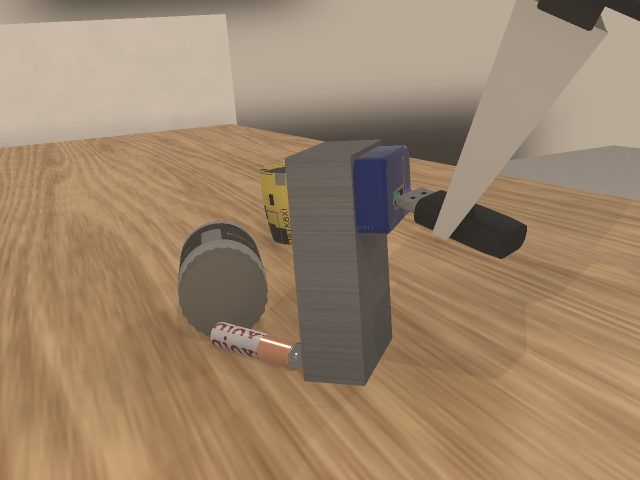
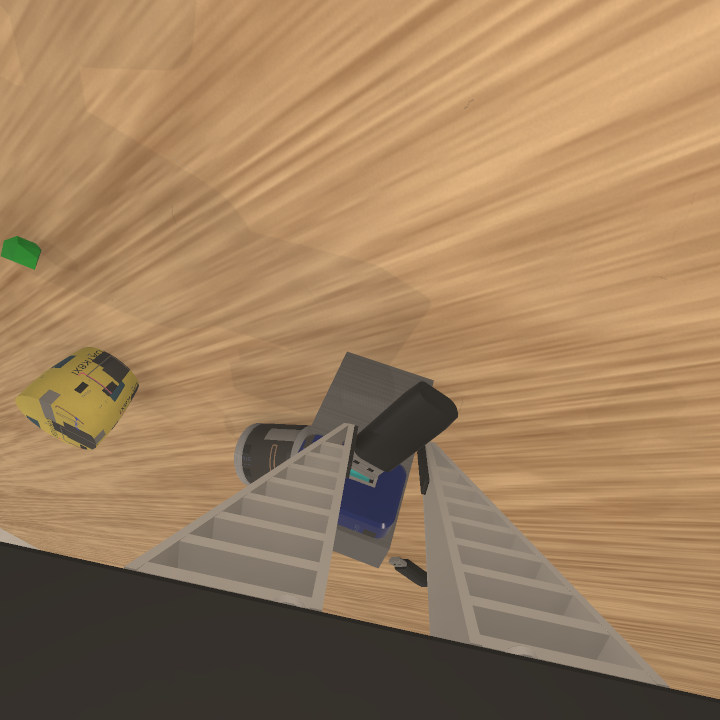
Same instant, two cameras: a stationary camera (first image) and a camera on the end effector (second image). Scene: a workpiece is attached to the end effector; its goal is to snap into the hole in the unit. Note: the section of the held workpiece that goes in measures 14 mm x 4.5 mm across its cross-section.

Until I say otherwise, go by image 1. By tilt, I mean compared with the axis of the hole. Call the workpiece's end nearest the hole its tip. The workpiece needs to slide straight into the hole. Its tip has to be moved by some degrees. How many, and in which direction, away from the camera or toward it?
23 degrees, toward the camera.
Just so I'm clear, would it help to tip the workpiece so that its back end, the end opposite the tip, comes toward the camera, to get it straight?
No
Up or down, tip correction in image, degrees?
Down 20°
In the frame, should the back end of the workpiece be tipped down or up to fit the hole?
up
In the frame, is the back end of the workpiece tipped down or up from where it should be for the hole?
down
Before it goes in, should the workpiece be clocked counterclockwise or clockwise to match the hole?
clockwise
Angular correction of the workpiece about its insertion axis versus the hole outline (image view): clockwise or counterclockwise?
clockwise
